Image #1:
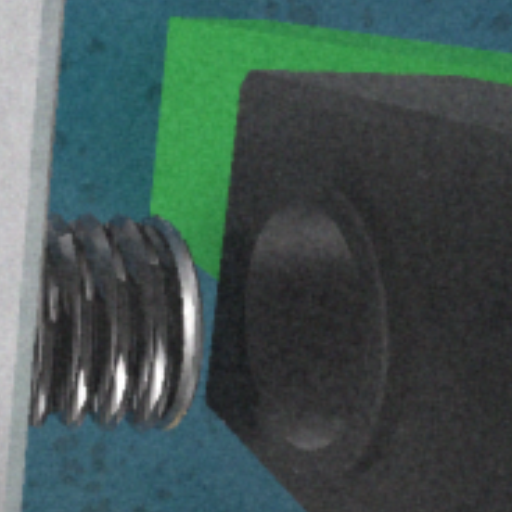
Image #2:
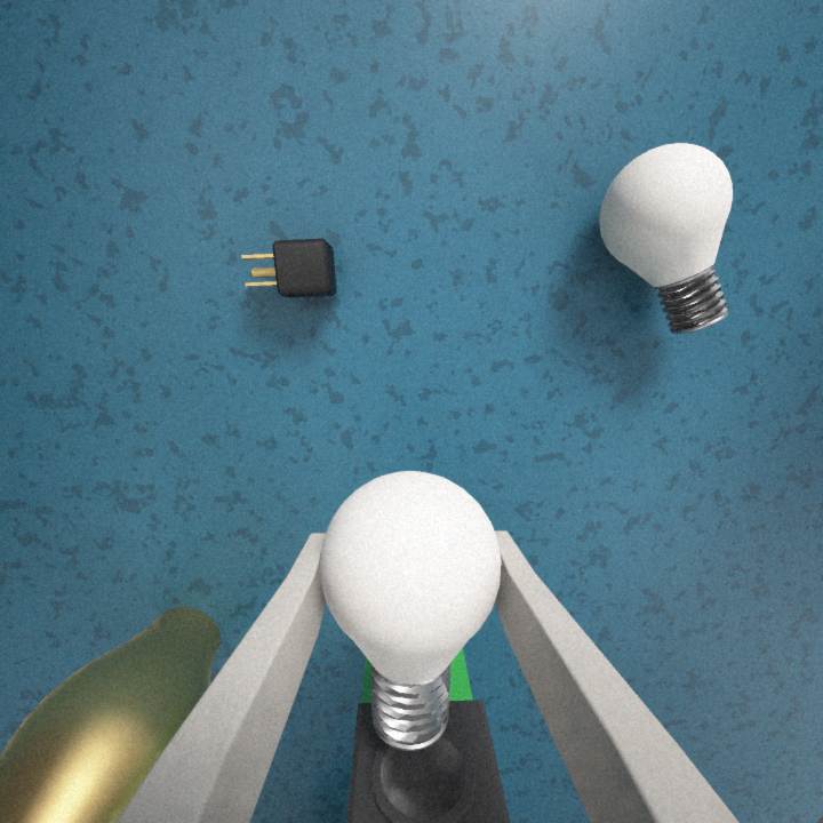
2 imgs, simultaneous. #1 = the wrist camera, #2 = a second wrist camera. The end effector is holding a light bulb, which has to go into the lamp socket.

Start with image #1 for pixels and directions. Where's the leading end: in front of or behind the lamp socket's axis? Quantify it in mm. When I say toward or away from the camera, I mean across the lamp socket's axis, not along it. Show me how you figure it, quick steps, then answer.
Image #1: leading end at (164, 322), lamp socket at (298, 323)
Image #2: leading end at (410, 715), lamp socket at (423, 770)
Let g be the gap along the axis, d the offset away from image #1's camera, and s the offset downward in image #1
s ≈ 0.3 mm
In image #1 it looks 14.4 mm out along the axis: 0.9 g + 0.44 d = 14.4
In image #2 it looks 14.1 mm out along the axis: 0.6 g + 0.74 d - 0.32 s = 14.1
Solving: g = 11.0 mm, d = 10.3 mm
=> 10.3 mm behind
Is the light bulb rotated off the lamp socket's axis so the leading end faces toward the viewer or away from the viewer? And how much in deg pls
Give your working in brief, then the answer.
Leading end at (164, 322)
10 mm back along its center line: (80, 320)
If it were straight, that would be at (80, 320)
The difference has a component of 0.0 px away from the viewer
At about 2.39 px/mm, that's 0.0 / 2.39 = 0.0 mm
Its tail end leans asin(0.0 / 10) = 0° that way
=> 0 degrees
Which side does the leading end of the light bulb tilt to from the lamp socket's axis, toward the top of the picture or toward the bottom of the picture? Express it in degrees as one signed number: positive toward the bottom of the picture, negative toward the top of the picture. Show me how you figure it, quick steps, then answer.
Leading end at (164, 322)
10 mm back along its center line: (80, 320)
If it were straight, that would be at (80, 320)
The difference has a component of 0.0 px toward the top of the picture
At about 8.47 px/mm, that's 0.0 / 8.47 = 0.0 mm
Its tail end leans asin(0.0 / 10) = 0° that way
=> 0
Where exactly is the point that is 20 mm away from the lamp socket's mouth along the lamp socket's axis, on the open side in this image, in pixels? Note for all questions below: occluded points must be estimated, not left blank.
(116, 318)
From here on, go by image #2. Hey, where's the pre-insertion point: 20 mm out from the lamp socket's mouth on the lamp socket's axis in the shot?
(423, 720)
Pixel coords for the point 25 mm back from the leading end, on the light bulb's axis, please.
(410, 652)
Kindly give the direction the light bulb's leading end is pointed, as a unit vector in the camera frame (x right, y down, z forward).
[0.00, 0.97, 0.24]
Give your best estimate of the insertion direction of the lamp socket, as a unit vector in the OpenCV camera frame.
[0.00, 0.97, 0.24]
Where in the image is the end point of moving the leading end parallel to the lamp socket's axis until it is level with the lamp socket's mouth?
(410, 741)
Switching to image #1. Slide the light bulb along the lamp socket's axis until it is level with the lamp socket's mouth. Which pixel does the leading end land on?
(255, 324)
